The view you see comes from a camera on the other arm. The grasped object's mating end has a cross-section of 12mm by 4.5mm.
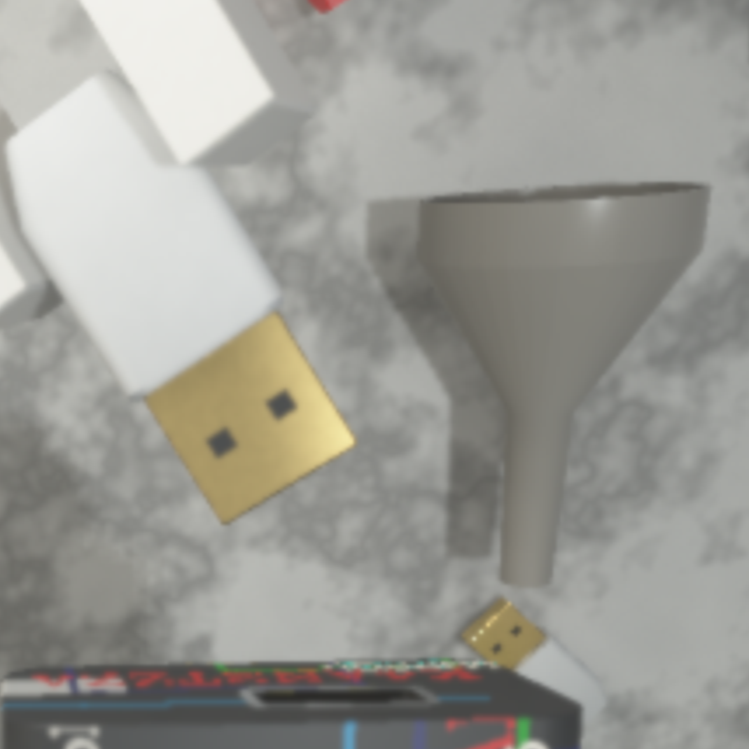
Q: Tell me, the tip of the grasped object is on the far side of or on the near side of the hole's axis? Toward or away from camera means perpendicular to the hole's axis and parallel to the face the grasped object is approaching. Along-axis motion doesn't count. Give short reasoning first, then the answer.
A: Tip at (289, 483), hole at (337, 696)
Gap along the axis ≈ 16.3 mm
Pushed straight in, it lands at (285, 684)
Its miss has a component of 10.3 px to the far side
Scale that way ≈ 2.61 px/mm
Offset = 10.3 / 2.61 = 3.9 mm
Answer: Far side

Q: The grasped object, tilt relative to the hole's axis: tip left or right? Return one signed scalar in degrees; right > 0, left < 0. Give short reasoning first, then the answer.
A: Tip at (289, 483)
30 mm back along its center line: (85, 154)
If it were straight, that would be at (296, 80)
The difference has a component of 209.4 px left
At about 13.27 px/mm, that's 209.4 / 13.27 = 15.8 mm
Its rear end leans asin(15.8 / 30) = 32° that way, so its tip points right
Answer: 32

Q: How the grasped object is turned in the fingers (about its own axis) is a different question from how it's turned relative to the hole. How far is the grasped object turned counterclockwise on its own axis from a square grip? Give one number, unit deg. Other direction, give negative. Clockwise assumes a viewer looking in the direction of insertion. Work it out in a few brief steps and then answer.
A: Across its tip, its midline runs from (223, 524) to (357, 442)
Square in the fingers, that would run from (226, 520) to (356, 444)
So it's rolled about 13° counterclockwise
Answer: 13

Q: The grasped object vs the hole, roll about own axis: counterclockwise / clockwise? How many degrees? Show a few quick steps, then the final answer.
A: Across its tip, its midline runs from (223, 524) to (357, 442)
Matched to the hole, that would run from (224, 525) to (354, 441)
So it's rolled about 12° clockwise
Answer: Clockwise, 12°

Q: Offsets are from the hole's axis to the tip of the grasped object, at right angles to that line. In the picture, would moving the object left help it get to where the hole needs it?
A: No
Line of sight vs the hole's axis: 78°
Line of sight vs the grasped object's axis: 84°
